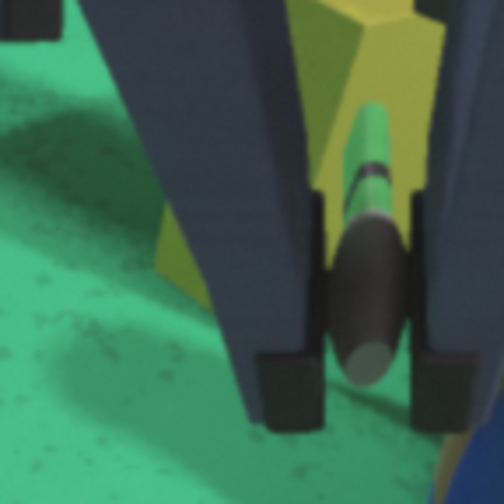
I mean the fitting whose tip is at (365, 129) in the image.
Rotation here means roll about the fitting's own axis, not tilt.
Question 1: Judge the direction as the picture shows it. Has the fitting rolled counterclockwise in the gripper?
no

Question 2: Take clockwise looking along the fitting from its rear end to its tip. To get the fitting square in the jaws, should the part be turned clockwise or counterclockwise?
counterclockwise

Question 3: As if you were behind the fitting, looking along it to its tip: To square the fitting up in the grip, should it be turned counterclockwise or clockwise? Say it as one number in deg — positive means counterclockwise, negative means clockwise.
15

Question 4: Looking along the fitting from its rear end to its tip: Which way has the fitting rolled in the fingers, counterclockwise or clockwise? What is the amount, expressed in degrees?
clockwise, 15 degrees
